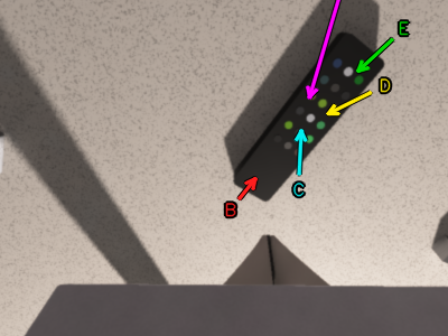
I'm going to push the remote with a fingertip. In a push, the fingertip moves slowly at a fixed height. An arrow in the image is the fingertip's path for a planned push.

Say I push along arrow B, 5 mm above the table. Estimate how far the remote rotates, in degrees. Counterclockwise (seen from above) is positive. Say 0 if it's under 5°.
0

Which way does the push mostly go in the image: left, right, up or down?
up

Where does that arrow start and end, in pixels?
From (239, 198) to (255, 178)
